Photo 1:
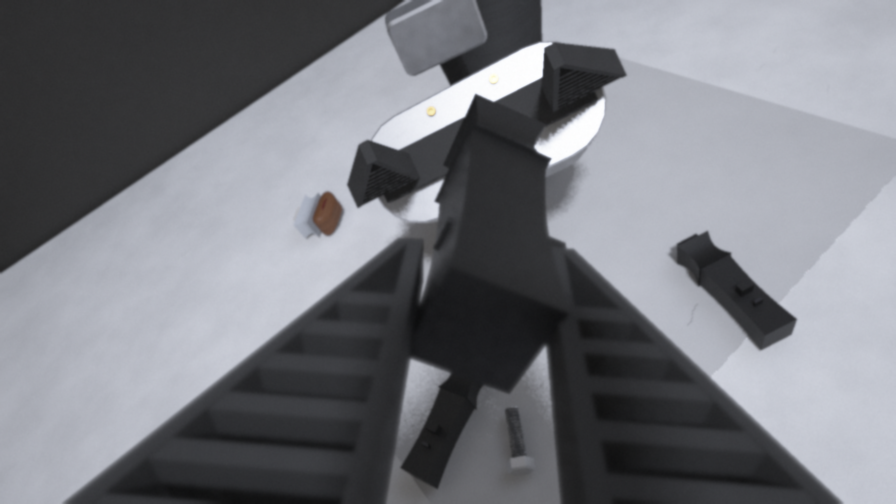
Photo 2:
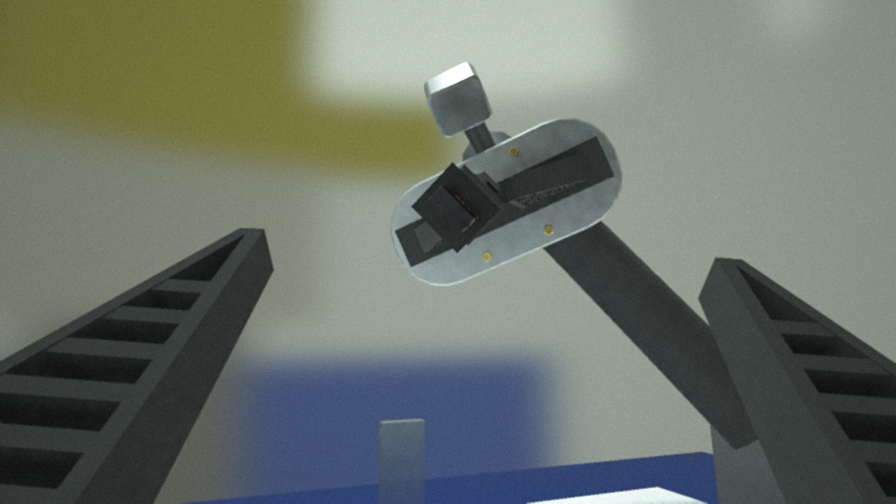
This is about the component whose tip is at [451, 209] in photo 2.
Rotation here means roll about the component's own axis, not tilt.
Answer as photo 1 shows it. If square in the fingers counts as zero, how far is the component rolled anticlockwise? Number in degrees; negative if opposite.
-21
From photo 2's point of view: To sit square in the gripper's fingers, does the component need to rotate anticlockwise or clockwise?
Clockwise
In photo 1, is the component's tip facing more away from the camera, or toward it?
Away
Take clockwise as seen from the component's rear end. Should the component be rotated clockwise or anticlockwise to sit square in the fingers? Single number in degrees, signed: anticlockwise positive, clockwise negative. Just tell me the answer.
+21
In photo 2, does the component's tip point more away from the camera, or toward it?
Toward
